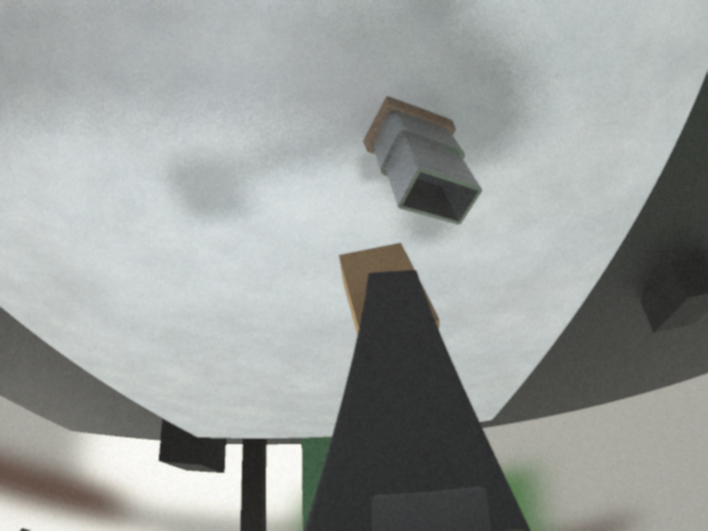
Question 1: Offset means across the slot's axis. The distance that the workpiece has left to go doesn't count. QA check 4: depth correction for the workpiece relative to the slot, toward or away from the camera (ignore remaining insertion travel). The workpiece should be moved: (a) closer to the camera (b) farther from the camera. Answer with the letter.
a
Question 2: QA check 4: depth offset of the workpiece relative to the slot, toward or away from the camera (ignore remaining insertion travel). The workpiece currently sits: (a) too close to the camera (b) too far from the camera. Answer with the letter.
b
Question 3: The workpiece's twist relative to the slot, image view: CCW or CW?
CCW
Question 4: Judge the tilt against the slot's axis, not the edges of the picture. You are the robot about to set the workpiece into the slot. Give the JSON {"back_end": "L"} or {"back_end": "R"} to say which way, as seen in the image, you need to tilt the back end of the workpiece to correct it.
{"back_end": "L"}
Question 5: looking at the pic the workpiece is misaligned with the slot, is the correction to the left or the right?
to the right
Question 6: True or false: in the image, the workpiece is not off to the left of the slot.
False
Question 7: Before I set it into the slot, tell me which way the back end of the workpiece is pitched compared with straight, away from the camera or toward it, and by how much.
Toward the camera by 5°
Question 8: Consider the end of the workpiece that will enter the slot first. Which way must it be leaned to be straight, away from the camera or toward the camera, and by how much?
Toward the camera, 5°
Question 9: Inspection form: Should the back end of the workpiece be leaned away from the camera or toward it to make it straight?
The back end should be leaned 5° away from the camera.
